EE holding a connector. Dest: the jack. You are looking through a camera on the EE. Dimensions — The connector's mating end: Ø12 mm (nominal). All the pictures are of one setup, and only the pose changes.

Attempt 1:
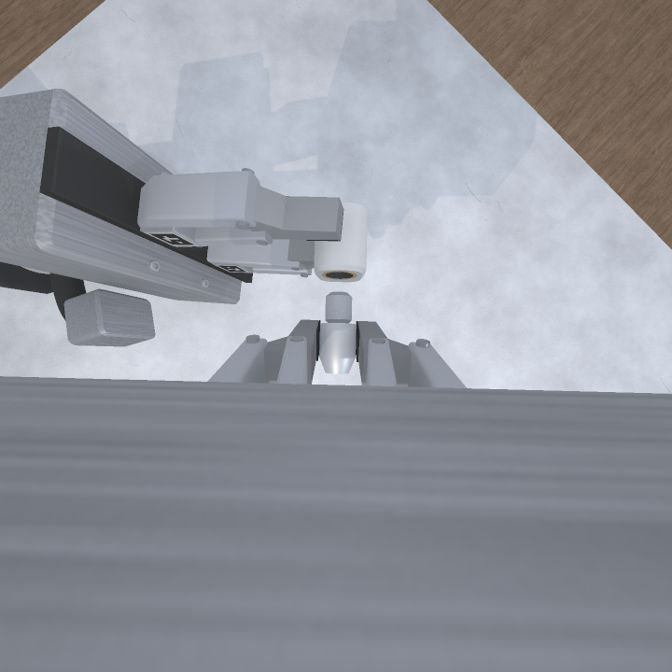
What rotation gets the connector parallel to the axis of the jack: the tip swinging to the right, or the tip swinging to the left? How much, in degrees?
0.0°
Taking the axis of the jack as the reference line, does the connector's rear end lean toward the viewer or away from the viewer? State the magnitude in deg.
0.0°
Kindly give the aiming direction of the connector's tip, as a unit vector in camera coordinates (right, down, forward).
[0.02, -1.00, 0.02]

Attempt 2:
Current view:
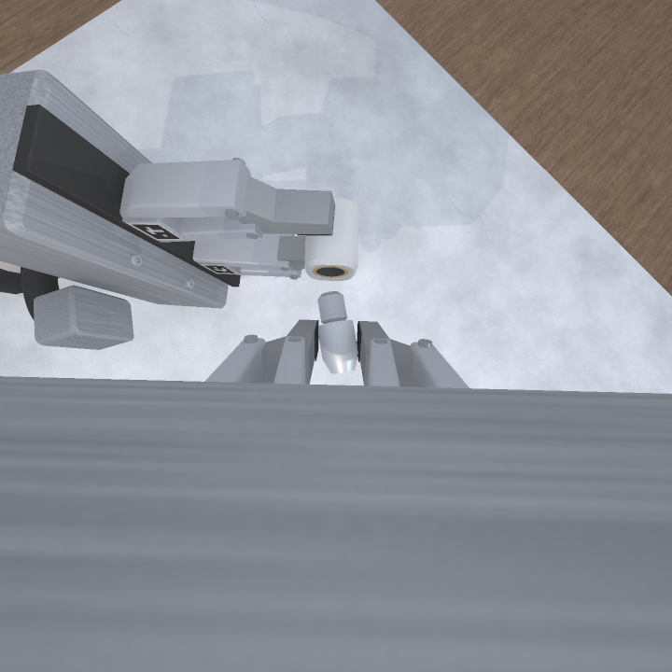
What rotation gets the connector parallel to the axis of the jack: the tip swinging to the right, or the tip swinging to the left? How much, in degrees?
right, 10.9°
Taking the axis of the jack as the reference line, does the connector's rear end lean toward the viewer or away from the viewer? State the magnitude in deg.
away, 0.7°
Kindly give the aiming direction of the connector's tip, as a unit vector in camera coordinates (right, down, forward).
[-0.17, -0.98, 0.07]

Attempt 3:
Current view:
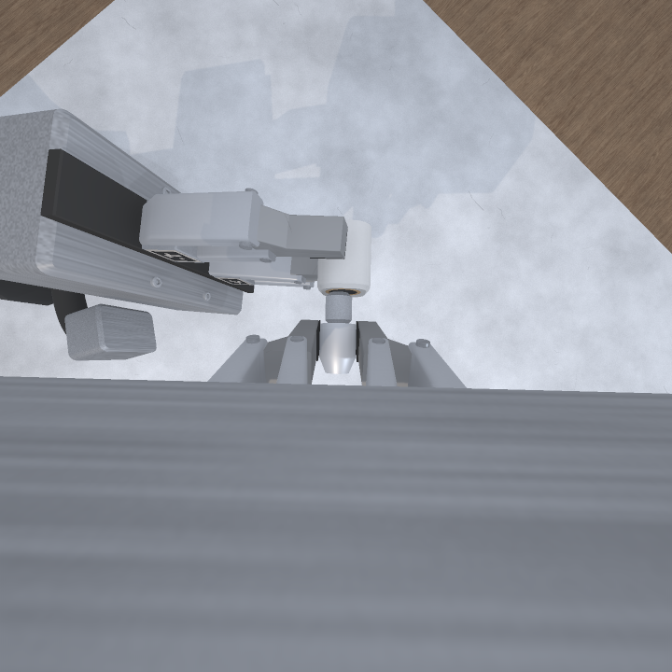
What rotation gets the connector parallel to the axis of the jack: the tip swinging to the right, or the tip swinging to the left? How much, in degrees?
0.0°
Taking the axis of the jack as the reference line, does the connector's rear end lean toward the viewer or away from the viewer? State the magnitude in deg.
0.0°
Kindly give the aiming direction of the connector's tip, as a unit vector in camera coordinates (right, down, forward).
[0.02, -1.00, 0.02]

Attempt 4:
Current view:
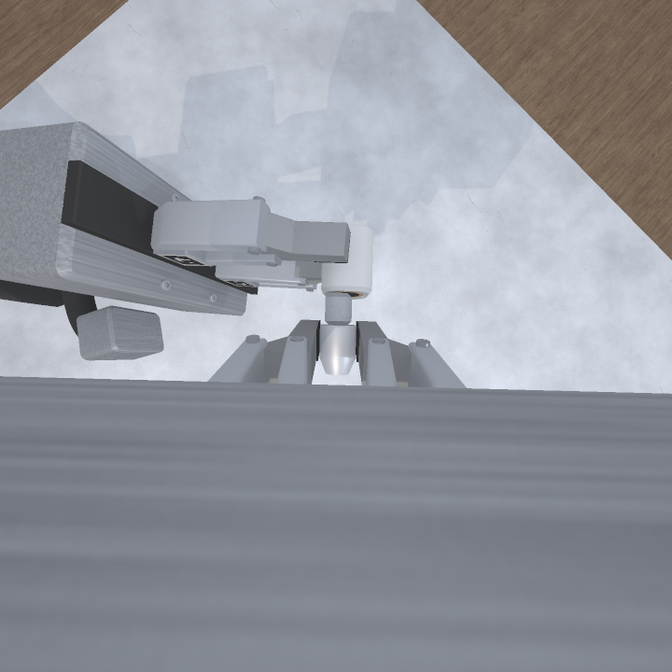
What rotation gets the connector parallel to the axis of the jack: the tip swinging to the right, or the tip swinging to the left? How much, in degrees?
right, 0.2°
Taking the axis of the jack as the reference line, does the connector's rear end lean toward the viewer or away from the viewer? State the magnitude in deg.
away, 5.7°
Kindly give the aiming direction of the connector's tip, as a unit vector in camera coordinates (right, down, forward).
[0.02, -1.00, -0.07]

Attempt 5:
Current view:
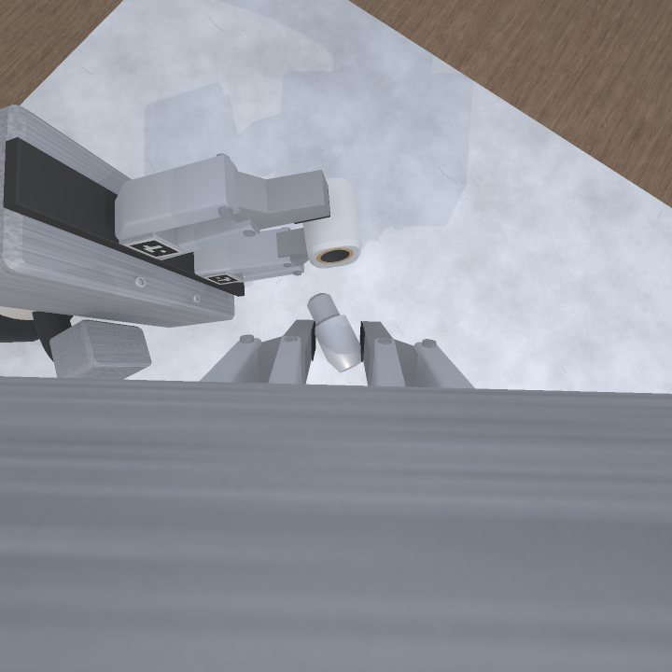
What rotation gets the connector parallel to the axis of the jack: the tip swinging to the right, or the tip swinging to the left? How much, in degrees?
right, 16.6°
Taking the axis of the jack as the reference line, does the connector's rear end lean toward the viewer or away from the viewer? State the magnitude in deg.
toward, 6.8°
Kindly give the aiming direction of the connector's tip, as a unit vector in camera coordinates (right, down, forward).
[-0.43, -0.88, 0.20]

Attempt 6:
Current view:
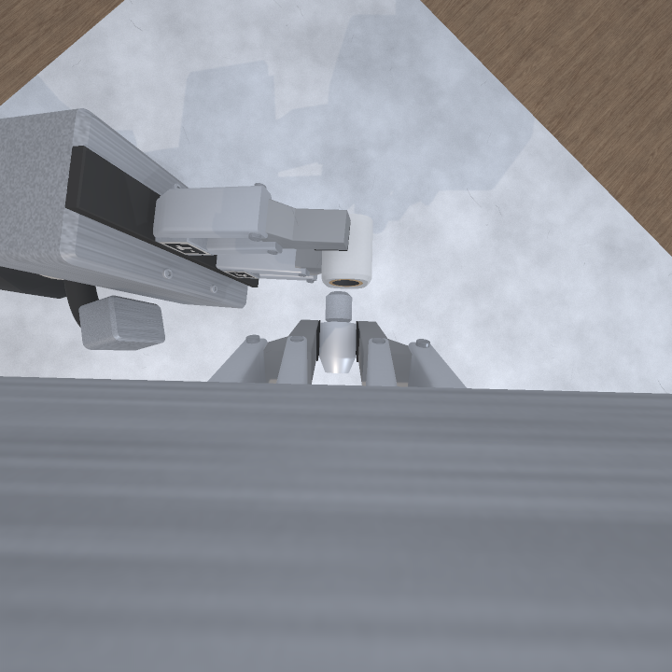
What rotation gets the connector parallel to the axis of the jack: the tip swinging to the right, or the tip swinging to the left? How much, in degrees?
left, 0.1°
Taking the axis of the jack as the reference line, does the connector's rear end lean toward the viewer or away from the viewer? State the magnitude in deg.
toward, 2.4°
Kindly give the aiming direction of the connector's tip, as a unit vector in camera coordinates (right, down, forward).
[0.03, -1.00, 0.07]

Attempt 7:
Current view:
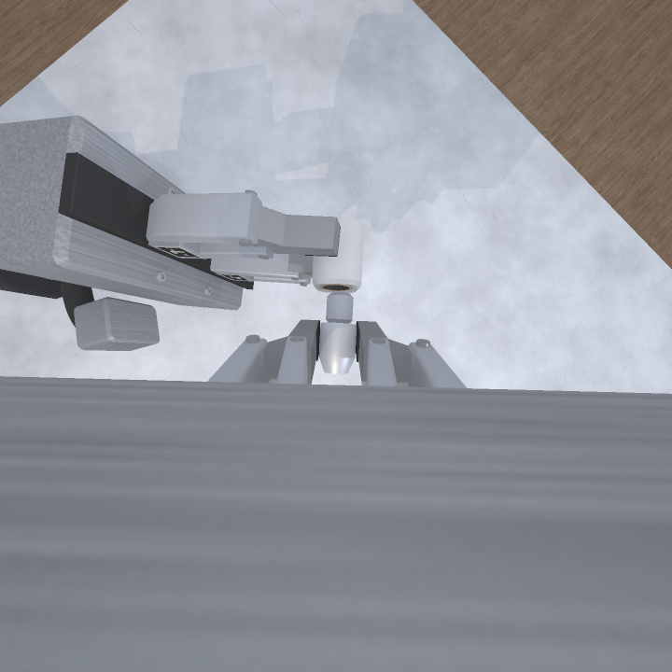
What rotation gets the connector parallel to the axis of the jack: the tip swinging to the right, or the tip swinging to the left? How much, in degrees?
left, 1.3°
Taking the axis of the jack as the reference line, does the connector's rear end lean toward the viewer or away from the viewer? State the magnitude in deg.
toward, 0.1°
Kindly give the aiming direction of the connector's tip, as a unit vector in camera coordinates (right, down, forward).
[0.06, -1.00, 0.03]

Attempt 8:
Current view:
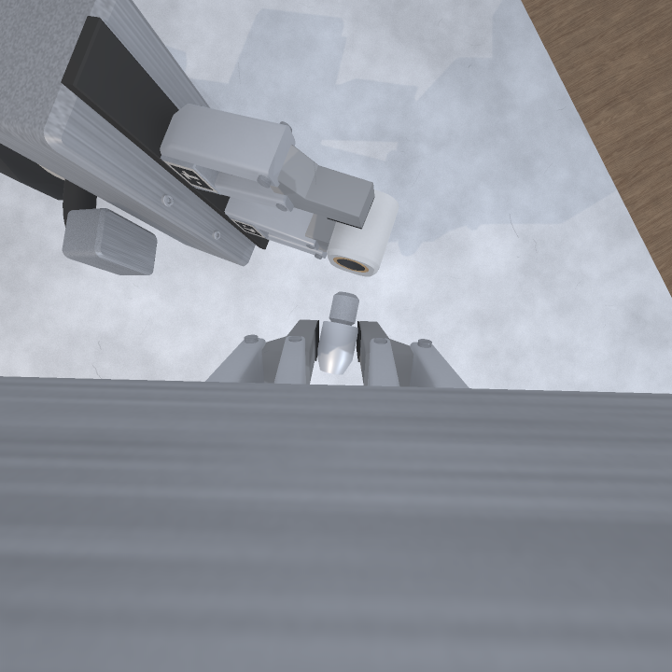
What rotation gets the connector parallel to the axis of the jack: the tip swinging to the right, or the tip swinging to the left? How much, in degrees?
right, 6.5°
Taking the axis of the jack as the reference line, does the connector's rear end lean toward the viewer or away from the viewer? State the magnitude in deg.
toward, 0.3°
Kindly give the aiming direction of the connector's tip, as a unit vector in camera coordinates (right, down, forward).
[0.20, -0.98, 0.00]
